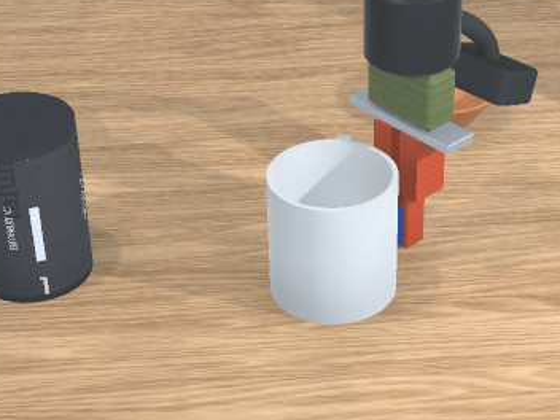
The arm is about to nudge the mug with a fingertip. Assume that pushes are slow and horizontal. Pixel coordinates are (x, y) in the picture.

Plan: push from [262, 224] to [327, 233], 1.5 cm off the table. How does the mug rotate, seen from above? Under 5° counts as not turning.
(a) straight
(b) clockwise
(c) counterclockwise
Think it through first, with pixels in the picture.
In the picture, it goes mostly right.
The center of mass is at [334, 234]. Projected to the push's height, it's at [334, 261].
The push's line passes above the center of mass.
Pushing right, above the center of mass, turns it clockwise.
Answer: b
